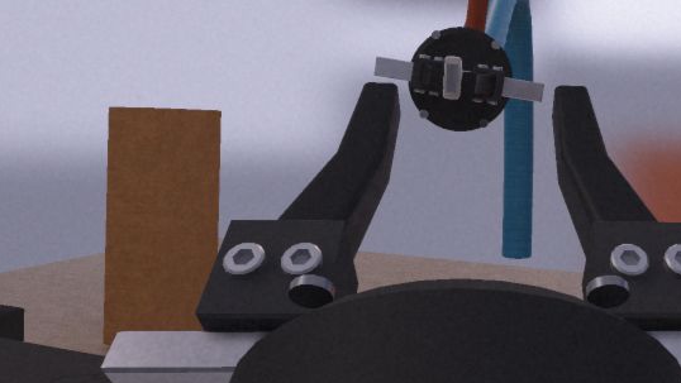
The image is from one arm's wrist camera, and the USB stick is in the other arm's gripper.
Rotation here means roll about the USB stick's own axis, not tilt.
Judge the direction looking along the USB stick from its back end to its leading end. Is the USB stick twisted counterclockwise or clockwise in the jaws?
Clockwise
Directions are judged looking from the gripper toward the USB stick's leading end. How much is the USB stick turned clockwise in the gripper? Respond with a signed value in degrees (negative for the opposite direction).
6
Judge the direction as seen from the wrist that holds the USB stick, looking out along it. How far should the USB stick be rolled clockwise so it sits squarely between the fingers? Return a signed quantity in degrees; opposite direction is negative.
-6
